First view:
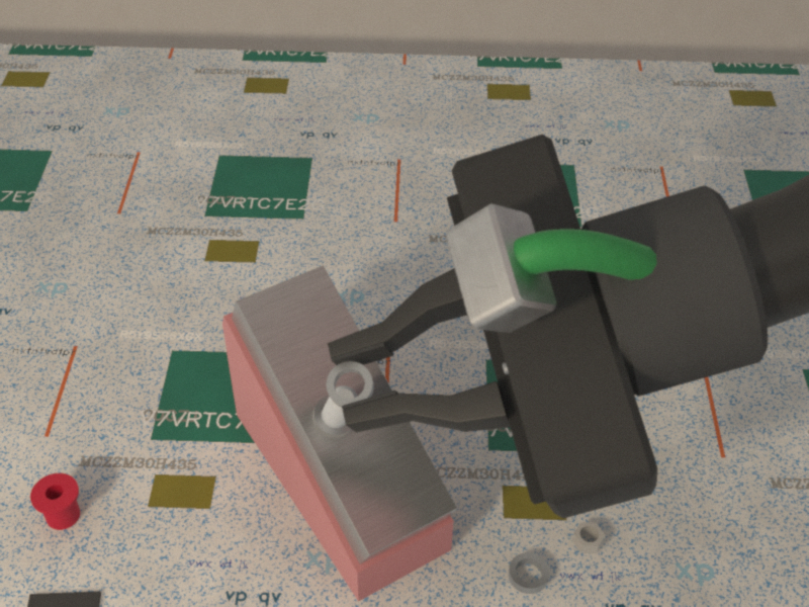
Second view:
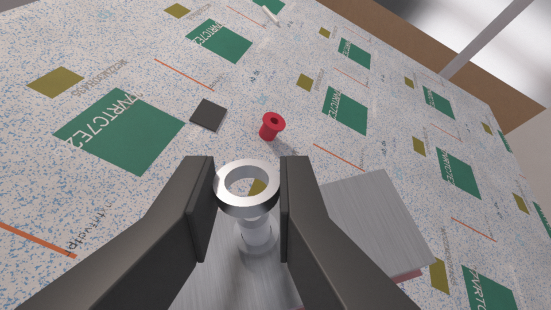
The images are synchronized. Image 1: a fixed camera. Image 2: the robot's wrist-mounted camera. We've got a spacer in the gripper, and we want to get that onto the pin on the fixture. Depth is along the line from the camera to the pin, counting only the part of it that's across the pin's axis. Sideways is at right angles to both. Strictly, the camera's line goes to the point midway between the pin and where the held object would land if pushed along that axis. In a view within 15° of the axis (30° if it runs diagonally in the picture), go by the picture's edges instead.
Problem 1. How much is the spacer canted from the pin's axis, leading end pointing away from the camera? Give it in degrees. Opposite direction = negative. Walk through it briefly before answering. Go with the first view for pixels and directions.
Leading end at (350, 387)
10 mm back along its center line: (347, 380)
If it were straight, that would be at (355, 379)
The difference has a component of 4.6 px closer to the camera
At about 2.34 px/mm, that's 4.6 / 2.34 = 2.0 mm
Its rear end leans asin(2.0 / 10) = 12° that way, so its leading end points farther from the camera
Answer: 12

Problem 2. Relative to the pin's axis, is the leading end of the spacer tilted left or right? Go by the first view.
right
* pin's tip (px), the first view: (344, 397)
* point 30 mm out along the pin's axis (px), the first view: (358, 374)
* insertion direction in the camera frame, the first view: [-0.22, 0.39, 0.89]
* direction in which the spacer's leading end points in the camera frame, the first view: [0.08, 0.33, 0.94]
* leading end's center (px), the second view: (247, 193)
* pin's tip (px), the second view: (251, 209)
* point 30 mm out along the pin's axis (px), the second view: (241, 164)
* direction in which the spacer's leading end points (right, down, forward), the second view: [0.00, 0.76, 0.65]
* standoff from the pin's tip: 13.8 mm
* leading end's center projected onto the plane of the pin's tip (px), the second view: (251, 210)
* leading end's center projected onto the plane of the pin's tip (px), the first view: (345, 397)

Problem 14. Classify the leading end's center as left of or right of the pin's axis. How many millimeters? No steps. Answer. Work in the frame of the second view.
0.0 mm
